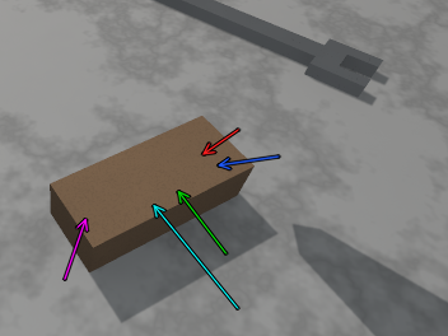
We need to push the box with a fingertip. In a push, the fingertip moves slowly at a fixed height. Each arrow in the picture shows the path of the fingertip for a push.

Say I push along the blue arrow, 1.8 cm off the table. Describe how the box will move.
It slides along with almost no turn.
